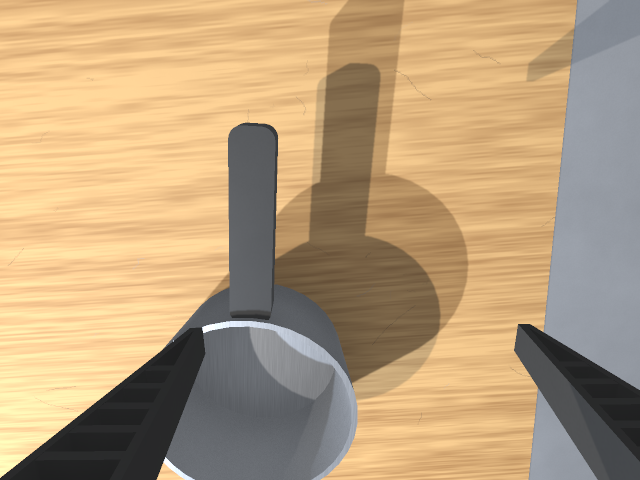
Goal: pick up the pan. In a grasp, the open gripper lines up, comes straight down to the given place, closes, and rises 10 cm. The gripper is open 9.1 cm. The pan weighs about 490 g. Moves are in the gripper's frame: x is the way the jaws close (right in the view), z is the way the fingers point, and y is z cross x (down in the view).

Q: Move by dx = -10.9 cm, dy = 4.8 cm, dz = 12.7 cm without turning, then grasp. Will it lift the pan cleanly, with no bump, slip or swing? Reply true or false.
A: false

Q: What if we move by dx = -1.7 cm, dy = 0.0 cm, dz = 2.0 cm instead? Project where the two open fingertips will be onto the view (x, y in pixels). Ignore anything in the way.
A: [168, 308] and [440, 305]

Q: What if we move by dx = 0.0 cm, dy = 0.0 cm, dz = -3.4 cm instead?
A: [166, 423] and [577, 420]

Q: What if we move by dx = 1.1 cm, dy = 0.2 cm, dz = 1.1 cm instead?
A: [246, 326] and [534, 323]

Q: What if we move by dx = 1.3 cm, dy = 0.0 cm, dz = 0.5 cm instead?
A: [250, 330] and [550, 327]

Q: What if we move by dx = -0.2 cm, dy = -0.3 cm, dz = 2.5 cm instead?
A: [214, 294] and [481, 291]
